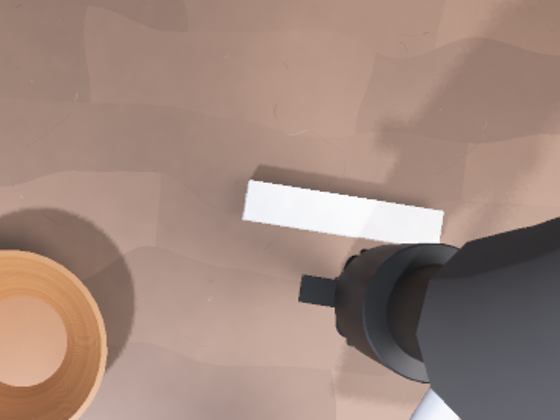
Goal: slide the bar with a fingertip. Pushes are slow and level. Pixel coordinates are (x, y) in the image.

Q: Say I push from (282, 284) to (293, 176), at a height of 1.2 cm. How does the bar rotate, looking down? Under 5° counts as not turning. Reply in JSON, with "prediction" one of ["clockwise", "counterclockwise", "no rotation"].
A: {"prediction": "clockwise"}
